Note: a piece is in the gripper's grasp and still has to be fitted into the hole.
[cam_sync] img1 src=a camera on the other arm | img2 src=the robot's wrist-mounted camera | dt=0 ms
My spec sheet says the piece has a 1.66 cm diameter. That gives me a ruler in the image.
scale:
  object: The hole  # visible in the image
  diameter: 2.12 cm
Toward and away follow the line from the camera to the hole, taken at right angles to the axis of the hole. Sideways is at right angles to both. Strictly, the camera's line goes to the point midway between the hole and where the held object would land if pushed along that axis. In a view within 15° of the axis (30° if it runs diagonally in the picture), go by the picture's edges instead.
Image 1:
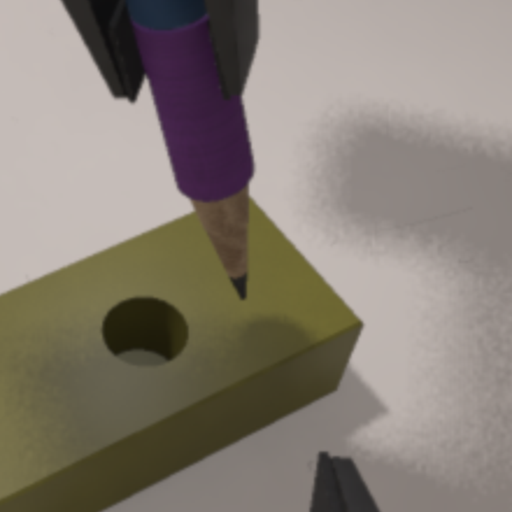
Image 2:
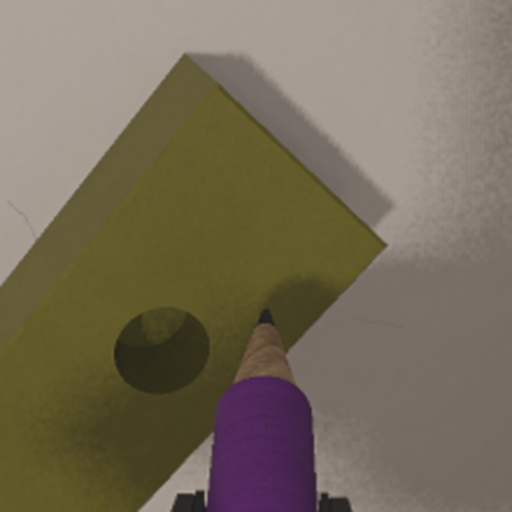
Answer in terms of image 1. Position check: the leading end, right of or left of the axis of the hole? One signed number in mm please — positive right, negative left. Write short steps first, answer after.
Leading end at (243, 297), hole at (145, 330)
Gap along the axis ≈ 8.0 mm
Pushed straight in, it lands at (238, 317)
Its miss has a component of 89.8 px right
Scale that way ≈ 4.12 px/mm
Offset = 89.8 / 4.12 = 21.8 mm
So: 21.8
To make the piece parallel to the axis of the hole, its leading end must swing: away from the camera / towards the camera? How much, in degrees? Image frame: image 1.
Away, 1°
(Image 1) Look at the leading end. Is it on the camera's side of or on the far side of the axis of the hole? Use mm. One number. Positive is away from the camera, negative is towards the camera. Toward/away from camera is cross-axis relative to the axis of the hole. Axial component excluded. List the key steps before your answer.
Image 1: leading end at (243, 297), hole at (145, 330)
Image 2: leading end at (265, 311), hole at (162, 352)
Let g be the gap along the axis, d the offset away from image 1's camera, and s the offset to the right in image 1
s ≈ 21.8 mm
In image 1 it looks 10.2 mm out along the axis: 0.6 g + 0.8 d - 0.06 s = 10.2
In image 2 it looks 0.3 mm out along the axis: 0.49 g - 0.85 d + 0.17 s = 0.3
Solving: g = 7.8 mm, d = 8.5 mm
So: 8.5
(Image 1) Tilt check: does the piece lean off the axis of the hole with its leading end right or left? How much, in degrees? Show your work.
Leading end at (243, 297)
50 mm back along its center line: (205, 133)
If it were straight, that would be at (280, 137)
The difference has a component of 74.3 px left
At about 5.11 px/mm, that's 74.3 / 5.11 = 14.5 mm
Its tail end leans asin(14.5 / 50) = 17° that way, so its leading end points right
So: Right, 17°
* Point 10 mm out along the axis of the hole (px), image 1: (147, 305)
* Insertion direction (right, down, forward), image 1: [-0.02, 0.54, 0.84]
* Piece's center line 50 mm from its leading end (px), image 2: (263, 453)
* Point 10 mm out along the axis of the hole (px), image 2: (171, 374)
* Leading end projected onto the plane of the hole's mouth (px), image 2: (255, 296)
